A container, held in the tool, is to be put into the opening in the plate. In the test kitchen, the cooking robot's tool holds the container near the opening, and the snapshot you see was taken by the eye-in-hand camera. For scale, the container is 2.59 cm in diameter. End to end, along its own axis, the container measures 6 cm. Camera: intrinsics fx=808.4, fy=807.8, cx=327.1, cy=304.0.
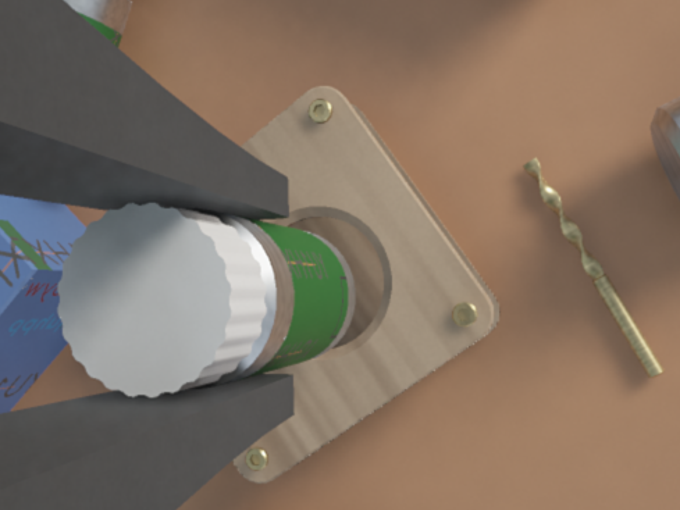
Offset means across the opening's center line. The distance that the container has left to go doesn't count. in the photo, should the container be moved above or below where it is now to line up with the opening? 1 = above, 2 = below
1
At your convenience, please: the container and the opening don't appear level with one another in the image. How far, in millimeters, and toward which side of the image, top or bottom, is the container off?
Toward the bottom, 2.6 mm
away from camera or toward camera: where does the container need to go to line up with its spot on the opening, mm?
toward camera, 1.9 mm
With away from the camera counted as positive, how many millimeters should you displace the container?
-1.9 mm
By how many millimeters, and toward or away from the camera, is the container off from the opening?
1.9 mm away from the camera.
